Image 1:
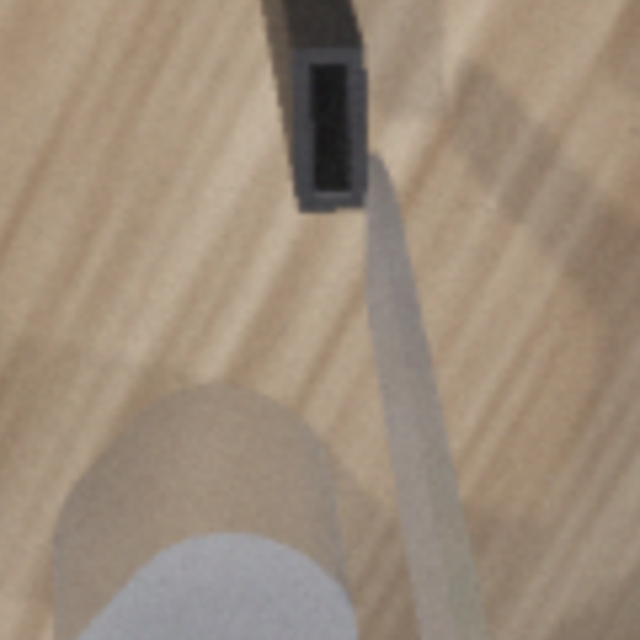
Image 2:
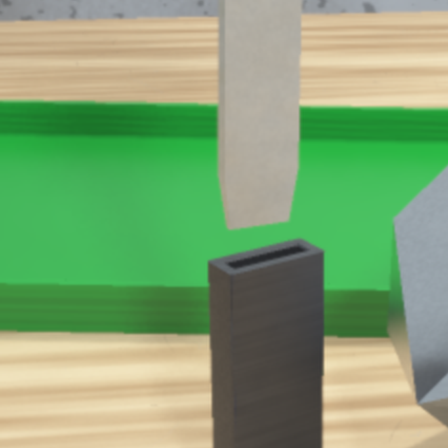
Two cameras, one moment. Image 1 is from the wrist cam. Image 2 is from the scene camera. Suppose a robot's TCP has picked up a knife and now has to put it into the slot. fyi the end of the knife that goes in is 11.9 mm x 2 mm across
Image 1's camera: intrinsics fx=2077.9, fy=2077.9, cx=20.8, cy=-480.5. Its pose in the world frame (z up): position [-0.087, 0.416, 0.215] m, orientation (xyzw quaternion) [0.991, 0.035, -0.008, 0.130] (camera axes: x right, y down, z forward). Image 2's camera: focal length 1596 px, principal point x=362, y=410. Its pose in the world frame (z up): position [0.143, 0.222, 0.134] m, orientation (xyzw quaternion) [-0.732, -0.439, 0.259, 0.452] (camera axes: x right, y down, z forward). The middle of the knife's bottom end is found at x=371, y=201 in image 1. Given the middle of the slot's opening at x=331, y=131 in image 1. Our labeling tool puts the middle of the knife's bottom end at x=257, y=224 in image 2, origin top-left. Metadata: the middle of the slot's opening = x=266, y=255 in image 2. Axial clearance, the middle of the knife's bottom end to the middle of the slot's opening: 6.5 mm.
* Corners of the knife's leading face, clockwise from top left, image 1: x=368, y=151, x=379, y=152, x=375, y=251, x=364, y=251
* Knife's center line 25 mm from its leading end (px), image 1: x=404, y=375
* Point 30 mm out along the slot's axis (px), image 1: x=377, y=343
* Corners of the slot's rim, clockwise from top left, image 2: x=223, y=261, x=297, y=243, x=308, y=250, x=235, y=268
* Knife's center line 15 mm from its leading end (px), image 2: x=259, y=121
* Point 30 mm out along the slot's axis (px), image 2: x=264, y=55
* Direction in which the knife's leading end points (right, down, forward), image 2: [-0.04, 0.91, 0.40]
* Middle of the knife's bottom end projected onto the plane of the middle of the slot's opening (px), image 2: x=258, y=266
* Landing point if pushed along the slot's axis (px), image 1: x=362, y=161

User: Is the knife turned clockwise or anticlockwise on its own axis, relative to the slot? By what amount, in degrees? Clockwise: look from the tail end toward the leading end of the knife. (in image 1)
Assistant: 4° clockwise

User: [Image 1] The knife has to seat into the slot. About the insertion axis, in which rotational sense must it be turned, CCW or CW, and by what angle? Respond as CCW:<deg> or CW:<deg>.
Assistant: CCW:4

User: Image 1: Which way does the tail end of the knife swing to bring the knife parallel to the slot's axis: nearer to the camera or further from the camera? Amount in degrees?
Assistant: 3° further

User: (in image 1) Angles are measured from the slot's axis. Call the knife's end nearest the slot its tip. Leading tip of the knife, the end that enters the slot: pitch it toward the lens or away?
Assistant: Toward the lens

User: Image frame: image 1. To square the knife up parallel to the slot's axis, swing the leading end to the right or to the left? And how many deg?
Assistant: 2° left

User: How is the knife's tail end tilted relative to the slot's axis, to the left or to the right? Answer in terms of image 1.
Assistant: Left

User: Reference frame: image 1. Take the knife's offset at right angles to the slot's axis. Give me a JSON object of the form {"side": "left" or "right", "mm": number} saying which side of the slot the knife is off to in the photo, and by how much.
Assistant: {"side": "right", "mm": 2}

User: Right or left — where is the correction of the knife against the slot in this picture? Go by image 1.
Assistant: Left

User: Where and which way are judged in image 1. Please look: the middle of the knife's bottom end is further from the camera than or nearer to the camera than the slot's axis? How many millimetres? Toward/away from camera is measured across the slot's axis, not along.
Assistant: 4 mm further

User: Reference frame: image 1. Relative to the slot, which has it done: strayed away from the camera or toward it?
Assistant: away

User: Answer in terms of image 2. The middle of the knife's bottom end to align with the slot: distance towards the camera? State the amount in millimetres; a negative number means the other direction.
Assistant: -4

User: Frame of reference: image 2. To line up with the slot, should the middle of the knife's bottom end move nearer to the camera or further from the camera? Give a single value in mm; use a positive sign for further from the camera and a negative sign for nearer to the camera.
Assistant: 4
